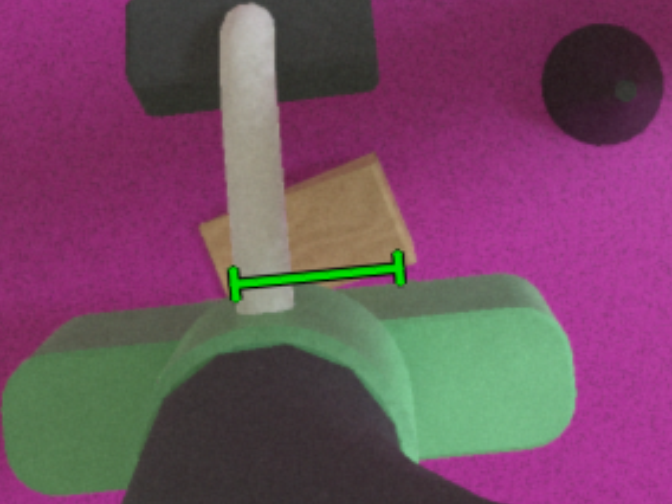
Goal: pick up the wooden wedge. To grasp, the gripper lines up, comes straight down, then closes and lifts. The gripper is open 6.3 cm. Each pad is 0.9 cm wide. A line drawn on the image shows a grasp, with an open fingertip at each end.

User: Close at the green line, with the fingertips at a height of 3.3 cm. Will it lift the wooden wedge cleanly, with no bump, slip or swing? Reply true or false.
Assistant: false
